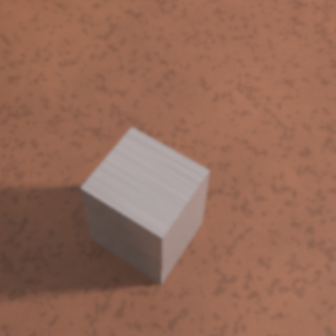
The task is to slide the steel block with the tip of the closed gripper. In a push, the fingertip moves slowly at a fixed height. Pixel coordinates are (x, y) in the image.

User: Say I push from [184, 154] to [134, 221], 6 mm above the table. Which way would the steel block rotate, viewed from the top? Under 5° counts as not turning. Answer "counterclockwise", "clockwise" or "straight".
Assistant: counterclockwise

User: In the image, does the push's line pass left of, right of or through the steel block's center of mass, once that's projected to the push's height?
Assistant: Left of it

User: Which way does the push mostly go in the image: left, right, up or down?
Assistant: down
